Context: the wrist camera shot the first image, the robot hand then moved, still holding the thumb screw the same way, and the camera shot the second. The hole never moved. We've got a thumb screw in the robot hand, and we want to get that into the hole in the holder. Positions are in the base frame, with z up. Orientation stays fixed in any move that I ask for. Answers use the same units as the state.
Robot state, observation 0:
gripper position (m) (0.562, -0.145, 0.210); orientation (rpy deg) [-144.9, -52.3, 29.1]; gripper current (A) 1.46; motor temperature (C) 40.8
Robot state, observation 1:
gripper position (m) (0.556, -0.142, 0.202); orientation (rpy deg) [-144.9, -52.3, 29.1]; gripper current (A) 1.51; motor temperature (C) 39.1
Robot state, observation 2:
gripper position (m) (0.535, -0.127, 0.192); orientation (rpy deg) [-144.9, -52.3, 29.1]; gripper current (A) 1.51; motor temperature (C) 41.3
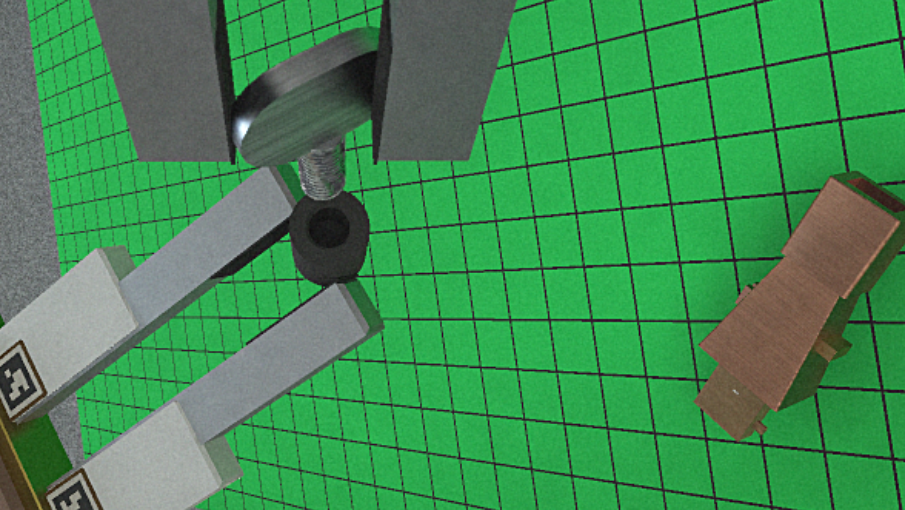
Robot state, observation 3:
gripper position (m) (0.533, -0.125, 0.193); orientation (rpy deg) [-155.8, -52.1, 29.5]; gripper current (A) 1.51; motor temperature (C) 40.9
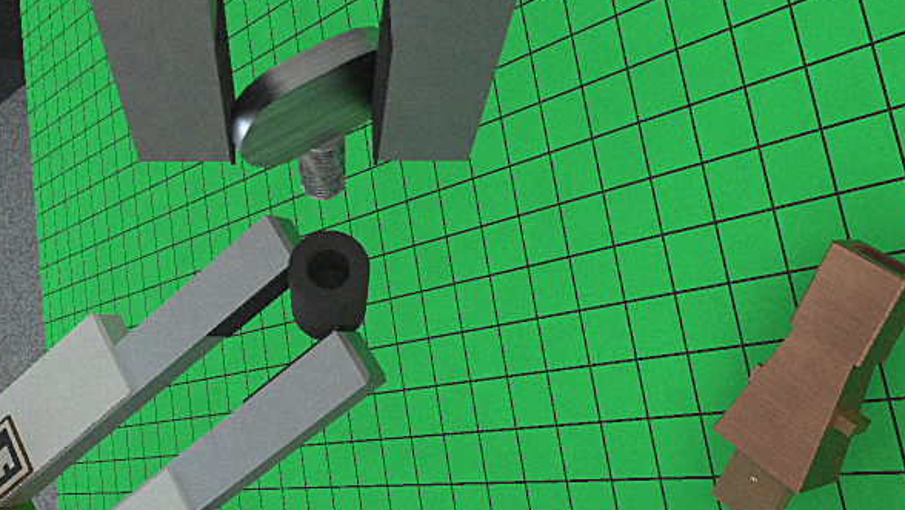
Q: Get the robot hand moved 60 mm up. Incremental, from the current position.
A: (0.000, 0.000, 0.060)
